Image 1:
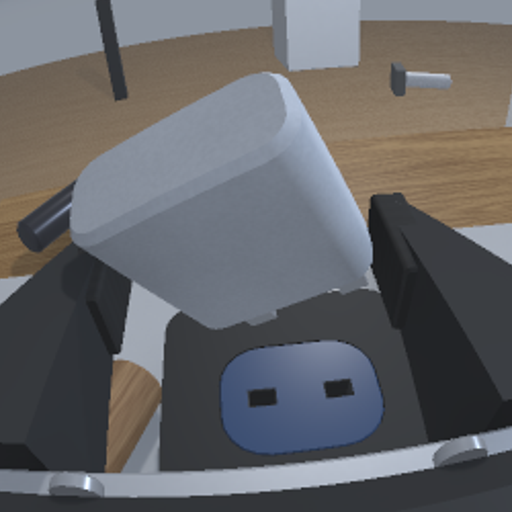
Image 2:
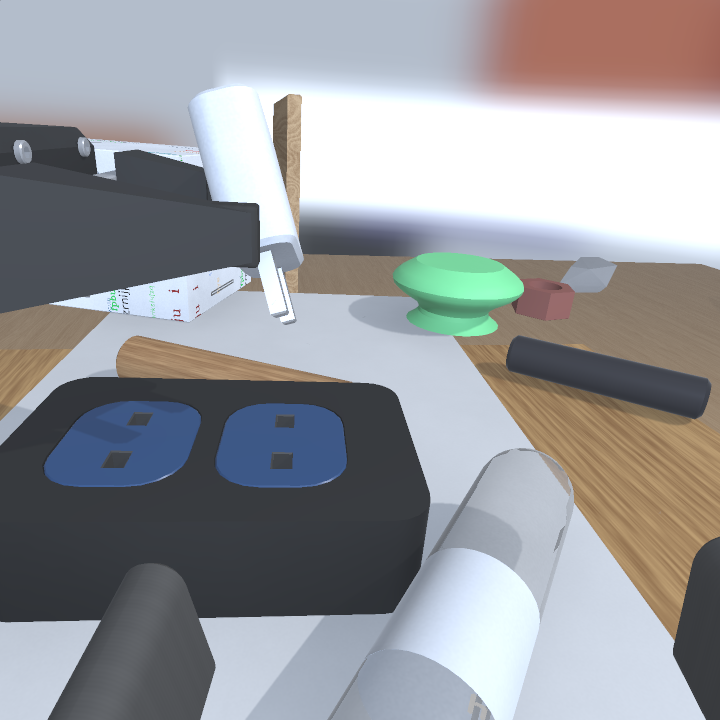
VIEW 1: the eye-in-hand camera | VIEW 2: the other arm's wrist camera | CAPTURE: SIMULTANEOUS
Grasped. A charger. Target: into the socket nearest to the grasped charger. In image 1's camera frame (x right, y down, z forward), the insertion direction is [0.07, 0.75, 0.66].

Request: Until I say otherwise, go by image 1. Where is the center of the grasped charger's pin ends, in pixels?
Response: (308, 299)
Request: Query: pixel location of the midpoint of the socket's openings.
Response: (300, 393)
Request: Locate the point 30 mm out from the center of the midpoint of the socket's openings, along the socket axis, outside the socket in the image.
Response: (302, 324)
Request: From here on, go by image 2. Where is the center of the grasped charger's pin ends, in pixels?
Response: (285, 319)
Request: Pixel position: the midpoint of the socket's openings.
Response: (283, 439)
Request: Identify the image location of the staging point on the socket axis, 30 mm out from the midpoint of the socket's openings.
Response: (284, 345)
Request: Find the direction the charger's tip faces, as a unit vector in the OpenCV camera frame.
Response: [0.26, 0.97, 0.00]
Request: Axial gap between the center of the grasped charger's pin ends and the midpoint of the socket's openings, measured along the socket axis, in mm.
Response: 38.1 mm
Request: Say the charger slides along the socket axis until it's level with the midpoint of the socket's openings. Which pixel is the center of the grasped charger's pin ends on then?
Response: (283, 441)
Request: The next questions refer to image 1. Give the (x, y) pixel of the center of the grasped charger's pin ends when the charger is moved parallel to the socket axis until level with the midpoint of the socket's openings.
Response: (304, 392)
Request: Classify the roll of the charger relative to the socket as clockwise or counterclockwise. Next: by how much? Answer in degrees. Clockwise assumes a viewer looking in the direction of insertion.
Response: Clockwise, 0.9°
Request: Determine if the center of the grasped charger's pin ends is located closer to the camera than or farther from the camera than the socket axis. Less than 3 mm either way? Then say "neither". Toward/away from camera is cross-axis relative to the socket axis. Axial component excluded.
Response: neither
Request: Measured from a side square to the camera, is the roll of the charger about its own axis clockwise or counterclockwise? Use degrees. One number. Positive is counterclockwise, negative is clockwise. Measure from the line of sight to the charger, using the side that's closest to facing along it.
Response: -27.6
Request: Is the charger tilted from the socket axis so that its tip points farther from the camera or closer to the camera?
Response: Farther
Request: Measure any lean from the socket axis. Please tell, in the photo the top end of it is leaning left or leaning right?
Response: left
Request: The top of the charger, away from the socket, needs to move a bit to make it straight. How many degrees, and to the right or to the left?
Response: 21.0° to the right
